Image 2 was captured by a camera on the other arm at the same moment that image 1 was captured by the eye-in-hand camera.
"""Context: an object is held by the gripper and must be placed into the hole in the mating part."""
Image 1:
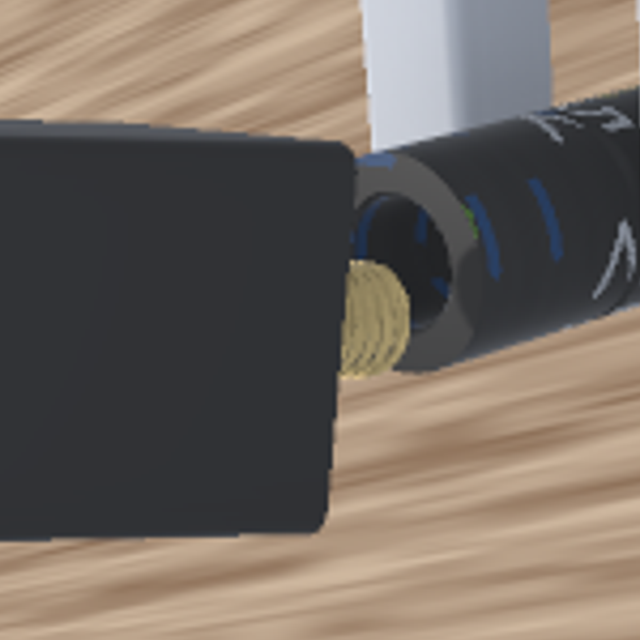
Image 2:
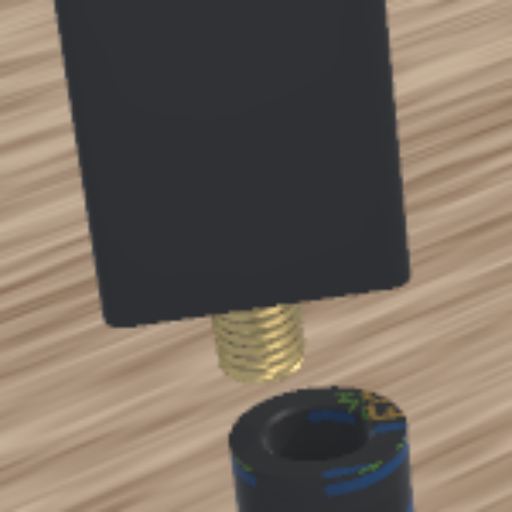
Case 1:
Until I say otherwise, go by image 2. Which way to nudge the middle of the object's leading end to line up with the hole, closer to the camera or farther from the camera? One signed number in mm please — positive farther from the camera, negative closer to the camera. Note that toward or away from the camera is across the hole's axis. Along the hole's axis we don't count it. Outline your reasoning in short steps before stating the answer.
Image 2: tip at (262, 357), hole at (317, 430)
Image 1: tip at (370, 319), hole at (397, 263)
Let g be the gap along the axis, d the offset away from image 2's camera, and s the offset to the right in image 2
s ≈ -4.2 mm
In image 2 it looks 6.8 mm out along the axis: 0.87 g + 0.5 d + 0.01 s = 6.8
In image 1 it looks 3.1 mm across the axis (down is positive): 0.94 d - 0.34 s = 3.1
Solving: g = 6.8 mm, d = 1.8 mm
Final answer: -1.8
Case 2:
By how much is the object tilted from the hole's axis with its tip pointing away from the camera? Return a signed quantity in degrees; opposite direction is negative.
13
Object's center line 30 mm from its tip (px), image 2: (225, 59)
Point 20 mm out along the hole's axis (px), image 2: (296, 222)
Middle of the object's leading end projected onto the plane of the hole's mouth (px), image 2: (269, 425)
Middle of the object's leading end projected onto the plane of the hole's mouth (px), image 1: (442, 297)
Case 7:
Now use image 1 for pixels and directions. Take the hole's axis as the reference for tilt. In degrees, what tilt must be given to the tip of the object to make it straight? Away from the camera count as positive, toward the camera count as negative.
-5°
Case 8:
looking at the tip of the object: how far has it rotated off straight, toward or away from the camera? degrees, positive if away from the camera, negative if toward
+5°
